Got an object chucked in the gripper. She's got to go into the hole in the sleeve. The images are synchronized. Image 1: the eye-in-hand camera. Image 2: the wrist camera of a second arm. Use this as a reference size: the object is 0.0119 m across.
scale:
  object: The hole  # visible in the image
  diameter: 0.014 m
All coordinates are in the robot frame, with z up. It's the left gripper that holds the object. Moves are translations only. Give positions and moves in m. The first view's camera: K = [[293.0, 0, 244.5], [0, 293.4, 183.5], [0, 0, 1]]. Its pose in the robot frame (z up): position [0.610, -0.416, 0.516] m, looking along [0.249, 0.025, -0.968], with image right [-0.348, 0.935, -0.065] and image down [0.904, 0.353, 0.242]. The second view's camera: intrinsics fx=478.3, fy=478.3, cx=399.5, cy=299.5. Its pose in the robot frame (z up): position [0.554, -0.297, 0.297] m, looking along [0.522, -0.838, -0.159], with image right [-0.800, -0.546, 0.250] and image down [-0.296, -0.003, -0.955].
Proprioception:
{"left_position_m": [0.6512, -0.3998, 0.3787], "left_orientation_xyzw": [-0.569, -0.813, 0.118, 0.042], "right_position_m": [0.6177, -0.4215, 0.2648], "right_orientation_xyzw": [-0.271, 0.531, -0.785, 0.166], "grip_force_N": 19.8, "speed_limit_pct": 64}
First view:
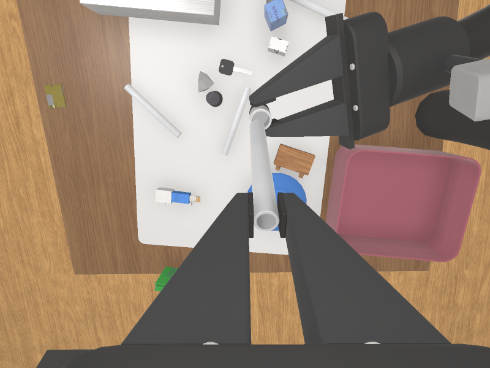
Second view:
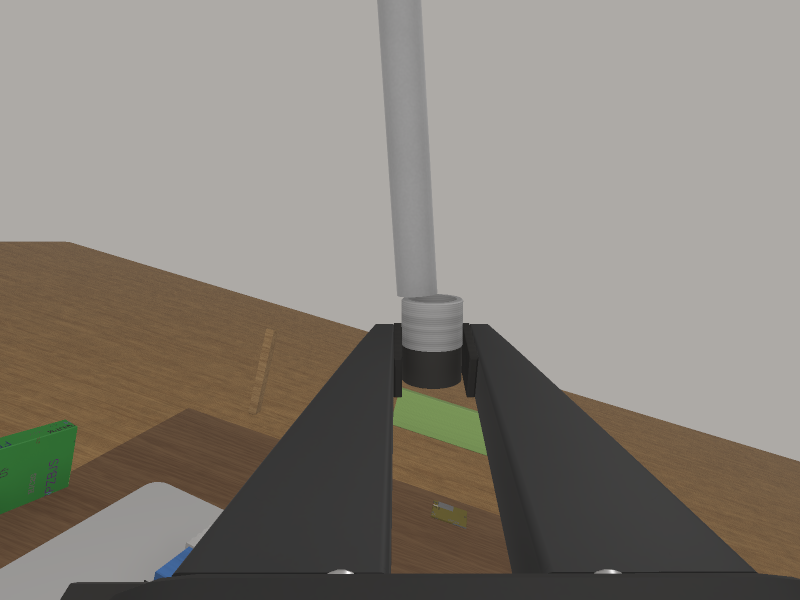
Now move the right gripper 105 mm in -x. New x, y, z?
[0.5127, -0.4215, 0.2648]
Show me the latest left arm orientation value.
[-0.569, -0.813, 0.118, 0.042]
